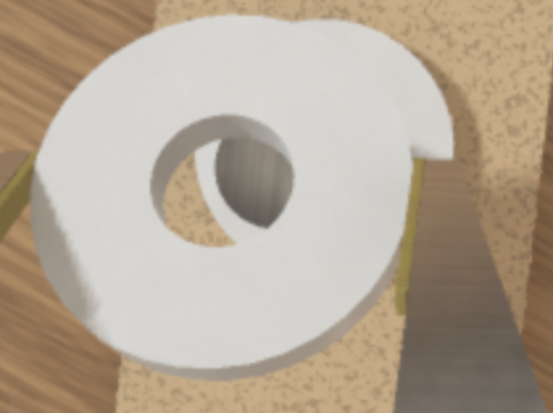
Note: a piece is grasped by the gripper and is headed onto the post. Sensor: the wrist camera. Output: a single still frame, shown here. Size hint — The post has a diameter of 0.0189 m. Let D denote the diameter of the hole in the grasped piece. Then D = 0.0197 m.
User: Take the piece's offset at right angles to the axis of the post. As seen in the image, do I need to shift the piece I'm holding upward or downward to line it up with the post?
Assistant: upward

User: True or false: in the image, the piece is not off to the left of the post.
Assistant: False

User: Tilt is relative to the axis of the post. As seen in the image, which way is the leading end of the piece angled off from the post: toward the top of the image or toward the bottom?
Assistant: bottom

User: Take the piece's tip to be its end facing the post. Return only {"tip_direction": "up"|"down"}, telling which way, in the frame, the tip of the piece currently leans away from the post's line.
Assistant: {"tip_direction": "down"}
